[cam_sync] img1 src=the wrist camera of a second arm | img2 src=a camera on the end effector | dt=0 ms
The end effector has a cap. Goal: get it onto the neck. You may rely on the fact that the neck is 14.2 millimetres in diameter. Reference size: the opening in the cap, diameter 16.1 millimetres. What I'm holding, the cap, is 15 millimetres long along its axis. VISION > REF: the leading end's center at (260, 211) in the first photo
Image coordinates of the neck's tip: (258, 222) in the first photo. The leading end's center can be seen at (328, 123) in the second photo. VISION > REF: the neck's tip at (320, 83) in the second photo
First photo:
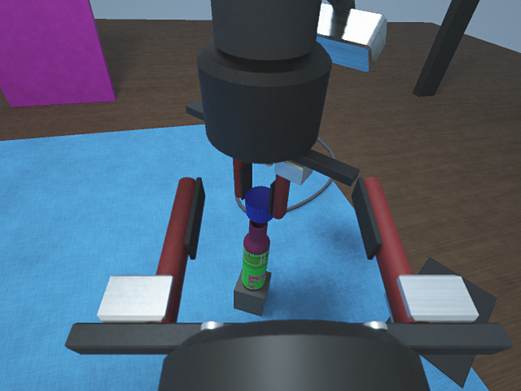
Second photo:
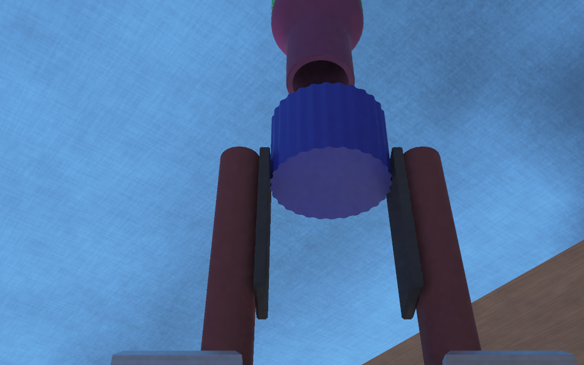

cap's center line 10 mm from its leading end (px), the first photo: (260, 202)
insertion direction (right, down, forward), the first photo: [-0.07, 0.74, 0.67]
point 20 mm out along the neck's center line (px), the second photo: (323, 149)
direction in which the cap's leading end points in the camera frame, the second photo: [0.00, -0.80, 0.60]
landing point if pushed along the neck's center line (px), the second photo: (325, 84)
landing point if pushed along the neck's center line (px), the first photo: (259, 222)
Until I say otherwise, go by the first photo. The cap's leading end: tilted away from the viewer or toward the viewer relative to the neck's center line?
away
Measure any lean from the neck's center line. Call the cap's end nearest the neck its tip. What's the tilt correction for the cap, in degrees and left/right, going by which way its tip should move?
4° left
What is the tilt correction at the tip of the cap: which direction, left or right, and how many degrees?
Left, 4°
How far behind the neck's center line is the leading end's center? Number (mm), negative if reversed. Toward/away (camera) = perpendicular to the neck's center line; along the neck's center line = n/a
-0.6
